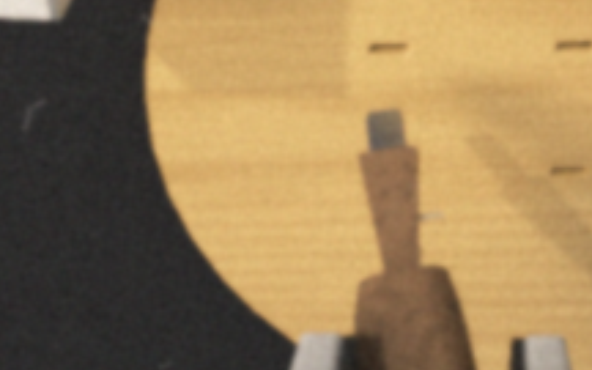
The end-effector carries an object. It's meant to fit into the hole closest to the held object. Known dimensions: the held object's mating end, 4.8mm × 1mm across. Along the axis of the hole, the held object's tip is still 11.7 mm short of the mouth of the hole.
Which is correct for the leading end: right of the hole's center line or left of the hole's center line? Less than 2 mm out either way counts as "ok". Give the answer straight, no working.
ok
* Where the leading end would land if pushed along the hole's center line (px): (389, 49)
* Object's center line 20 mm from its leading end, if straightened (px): (370, 241)

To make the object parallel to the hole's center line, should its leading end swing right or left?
Right

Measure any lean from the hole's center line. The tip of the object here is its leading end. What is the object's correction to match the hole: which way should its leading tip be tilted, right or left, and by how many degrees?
Right, 11 degrees
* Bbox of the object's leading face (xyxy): [368, 108, 398, 114]
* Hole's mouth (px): (389, 49)
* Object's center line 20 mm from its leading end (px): (401, 266)
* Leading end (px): (383, 111)
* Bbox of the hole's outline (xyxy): [369, 45, 409, 54]

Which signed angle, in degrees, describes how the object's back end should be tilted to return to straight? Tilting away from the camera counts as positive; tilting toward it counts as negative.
-16°

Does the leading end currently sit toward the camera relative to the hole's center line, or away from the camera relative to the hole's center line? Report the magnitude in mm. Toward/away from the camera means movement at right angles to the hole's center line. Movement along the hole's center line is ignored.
0.1 mm toward
